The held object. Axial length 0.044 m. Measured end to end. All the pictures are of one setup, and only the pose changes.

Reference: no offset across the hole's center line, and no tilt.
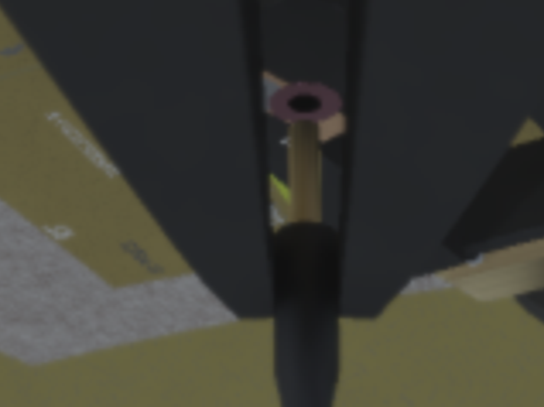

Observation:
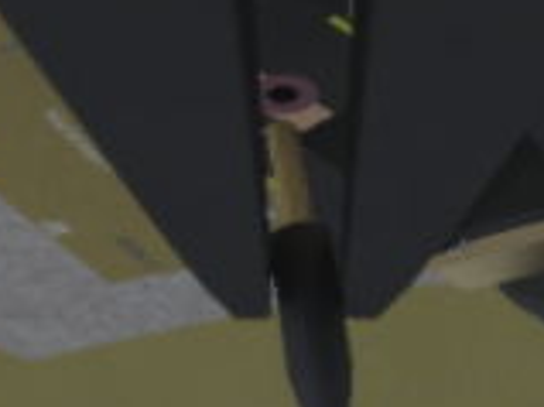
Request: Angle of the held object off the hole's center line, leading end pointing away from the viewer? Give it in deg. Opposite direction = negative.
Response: 0.1
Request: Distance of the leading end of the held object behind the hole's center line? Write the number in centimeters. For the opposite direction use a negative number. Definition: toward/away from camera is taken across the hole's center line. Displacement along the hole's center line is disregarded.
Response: -0.40
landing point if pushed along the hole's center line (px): [281, 77]

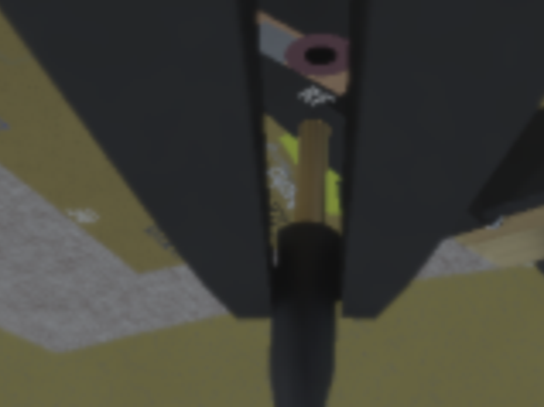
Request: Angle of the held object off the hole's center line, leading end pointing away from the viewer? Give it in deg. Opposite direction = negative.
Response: 0.0
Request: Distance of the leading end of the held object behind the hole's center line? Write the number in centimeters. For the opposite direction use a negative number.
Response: 0.13
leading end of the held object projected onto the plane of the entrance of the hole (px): [313, 61]

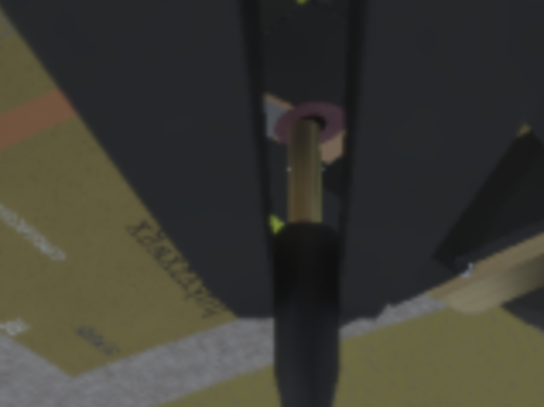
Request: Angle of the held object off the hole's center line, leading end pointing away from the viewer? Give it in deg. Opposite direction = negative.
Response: -2.3
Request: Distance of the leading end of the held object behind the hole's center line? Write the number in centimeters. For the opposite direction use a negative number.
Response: -0.08
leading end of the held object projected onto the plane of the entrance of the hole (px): [304, 122]

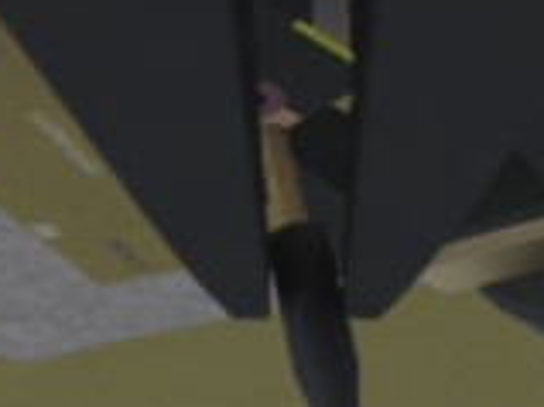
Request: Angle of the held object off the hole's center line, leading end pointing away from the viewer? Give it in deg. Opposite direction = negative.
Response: 1.1
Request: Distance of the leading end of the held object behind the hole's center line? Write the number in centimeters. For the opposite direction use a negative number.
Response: -0.39
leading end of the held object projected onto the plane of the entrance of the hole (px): [270, 83]
